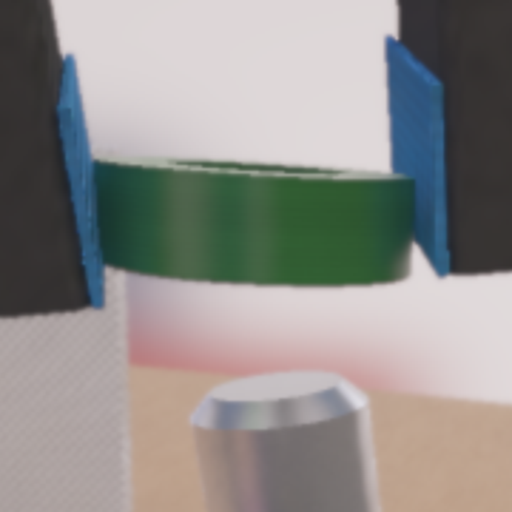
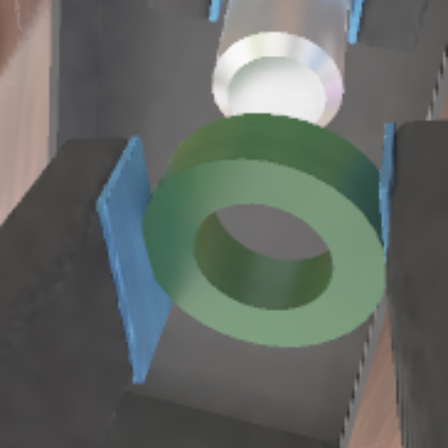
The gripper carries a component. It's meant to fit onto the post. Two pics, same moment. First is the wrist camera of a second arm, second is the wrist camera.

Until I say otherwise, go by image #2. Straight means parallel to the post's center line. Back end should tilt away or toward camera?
toward

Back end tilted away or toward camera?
away

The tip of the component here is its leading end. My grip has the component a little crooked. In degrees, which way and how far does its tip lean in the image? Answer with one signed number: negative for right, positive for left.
-8.4°

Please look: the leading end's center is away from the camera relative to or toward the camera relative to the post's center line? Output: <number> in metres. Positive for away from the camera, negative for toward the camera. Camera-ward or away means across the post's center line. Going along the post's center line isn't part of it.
0.0098

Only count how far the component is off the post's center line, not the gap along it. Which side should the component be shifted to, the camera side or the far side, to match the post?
The camera side, 9.8 mm.

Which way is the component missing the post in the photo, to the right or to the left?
It's missing it to the right.

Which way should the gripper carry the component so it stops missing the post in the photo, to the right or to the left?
It should carry it to the left.
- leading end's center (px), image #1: [257, 268]
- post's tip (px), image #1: [276, 385]
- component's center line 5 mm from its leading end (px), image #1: [257, 211]
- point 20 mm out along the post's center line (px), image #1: [242, 145]
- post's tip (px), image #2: [276, 97]
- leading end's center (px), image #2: [279, 209]
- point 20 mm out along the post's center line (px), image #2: [262, 202]
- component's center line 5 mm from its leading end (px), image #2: [270, 236]
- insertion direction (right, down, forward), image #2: [0.00, -0.62, 0.79]
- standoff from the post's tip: 0.0090 m
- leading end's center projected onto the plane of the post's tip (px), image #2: [285, 163]
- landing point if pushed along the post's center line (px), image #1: [271, 365]

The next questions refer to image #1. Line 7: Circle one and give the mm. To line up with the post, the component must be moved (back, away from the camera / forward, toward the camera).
Forward, toward the camera, 10.0 mm

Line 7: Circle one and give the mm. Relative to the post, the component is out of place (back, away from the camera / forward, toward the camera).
Back, away from the camera, 10.0 mm

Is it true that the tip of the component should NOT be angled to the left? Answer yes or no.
yes

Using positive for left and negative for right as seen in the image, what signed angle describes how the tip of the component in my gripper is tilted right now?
8.6°
